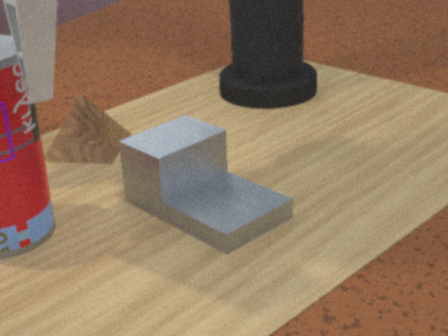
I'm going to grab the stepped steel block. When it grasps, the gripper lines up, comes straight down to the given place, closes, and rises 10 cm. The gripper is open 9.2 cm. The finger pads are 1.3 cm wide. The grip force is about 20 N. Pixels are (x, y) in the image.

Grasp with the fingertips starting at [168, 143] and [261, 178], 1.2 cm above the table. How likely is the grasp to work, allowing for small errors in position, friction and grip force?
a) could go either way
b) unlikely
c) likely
a
